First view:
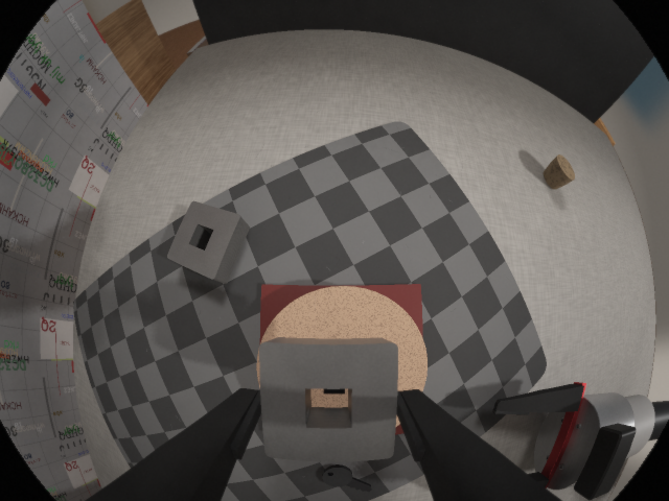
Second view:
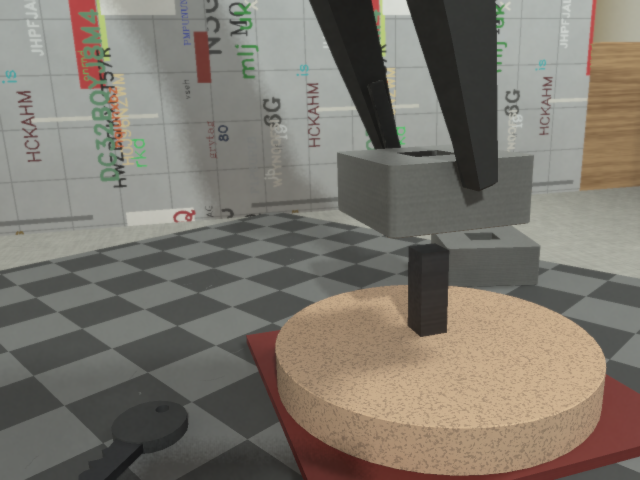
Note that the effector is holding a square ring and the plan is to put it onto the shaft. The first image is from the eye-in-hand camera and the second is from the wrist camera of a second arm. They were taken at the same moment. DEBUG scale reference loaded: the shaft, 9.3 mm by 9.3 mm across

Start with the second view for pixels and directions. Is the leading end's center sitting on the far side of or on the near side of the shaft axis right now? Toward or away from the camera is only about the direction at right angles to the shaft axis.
far side
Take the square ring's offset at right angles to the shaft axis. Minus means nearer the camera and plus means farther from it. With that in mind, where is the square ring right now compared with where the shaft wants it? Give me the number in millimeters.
+1.6 mm
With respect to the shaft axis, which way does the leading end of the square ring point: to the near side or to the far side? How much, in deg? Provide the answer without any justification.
0 degrees
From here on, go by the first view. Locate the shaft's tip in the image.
(334, 384)
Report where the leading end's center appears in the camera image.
(329, 391)
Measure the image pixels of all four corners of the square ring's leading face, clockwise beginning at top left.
(274, 336), (385, 337), (382, 434), (277, 433)
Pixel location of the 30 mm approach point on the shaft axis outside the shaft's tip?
(334, 410)
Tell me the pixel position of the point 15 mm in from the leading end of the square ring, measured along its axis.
(328, 404)
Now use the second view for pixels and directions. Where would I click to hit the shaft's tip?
(428, 248)
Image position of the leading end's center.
(426, 215)
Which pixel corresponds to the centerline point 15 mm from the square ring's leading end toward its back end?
(427, 167)
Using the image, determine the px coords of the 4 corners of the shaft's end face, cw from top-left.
(408, 246), (434, 243), (449, 250), (422, 253)
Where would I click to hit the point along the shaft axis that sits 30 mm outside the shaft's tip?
(430, 152)
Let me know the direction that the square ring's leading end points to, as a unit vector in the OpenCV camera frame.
[0.03, 0.97, 0.25]
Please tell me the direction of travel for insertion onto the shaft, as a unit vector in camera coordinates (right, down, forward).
[0.03, 0.97, 0.25]
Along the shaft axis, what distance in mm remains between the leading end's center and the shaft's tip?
10.1 mm
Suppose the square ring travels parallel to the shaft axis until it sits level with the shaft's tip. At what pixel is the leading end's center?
(425, 246)
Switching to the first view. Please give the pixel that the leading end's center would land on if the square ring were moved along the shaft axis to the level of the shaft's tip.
(329, 384)
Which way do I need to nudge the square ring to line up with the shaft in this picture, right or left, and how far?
Right, 1.8 mm
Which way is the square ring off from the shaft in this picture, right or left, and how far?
Left, 1.8 mm
